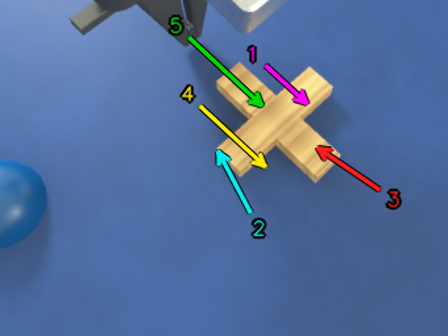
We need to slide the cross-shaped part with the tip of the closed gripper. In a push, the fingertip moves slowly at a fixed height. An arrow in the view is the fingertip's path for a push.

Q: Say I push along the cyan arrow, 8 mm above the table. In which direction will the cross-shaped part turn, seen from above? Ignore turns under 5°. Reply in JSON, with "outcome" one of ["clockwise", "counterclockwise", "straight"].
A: {"outcome": "clockwise"}
